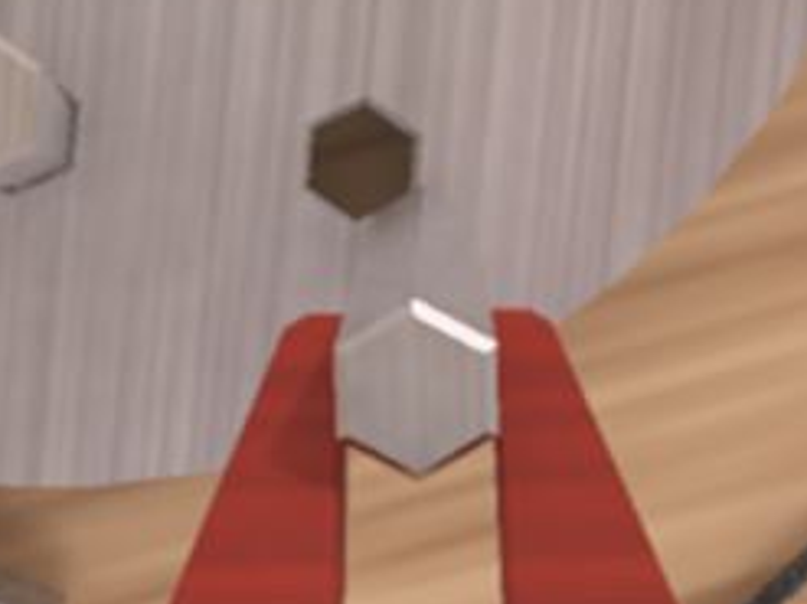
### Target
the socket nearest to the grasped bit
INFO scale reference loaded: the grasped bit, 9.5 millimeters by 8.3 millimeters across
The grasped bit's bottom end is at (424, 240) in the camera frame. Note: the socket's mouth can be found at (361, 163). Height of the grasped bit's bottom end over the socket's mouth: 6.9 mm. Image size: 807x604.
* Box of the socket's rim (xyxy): [308, 106, 415, 219]
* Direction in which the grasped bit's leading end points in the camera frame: [-0.01, -0.14, 0.99]
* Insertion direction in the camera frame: [-0.15, -0.06, 0.99]
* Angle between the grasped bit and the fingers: 34°
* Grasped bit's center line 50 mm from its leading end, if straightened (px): (536, 260)
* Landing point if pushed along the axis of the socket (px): (414, 238)
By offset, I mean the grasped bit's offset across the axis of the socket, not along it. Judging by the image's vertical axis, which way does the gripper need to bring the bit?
Up
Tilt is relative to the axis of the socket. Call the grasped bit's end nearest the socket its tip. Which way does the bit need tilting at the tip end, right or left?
Left
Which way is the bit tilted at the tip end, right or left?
Right
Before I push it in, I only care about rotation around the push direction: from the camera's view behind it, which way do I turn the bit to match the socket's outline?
Clockwise
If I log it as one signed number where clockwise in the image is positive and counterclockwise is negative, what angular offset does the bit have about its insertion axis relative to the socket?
-7°
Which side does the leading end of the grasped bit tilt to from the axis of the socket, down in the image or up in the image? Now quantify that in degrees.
Up, 5°
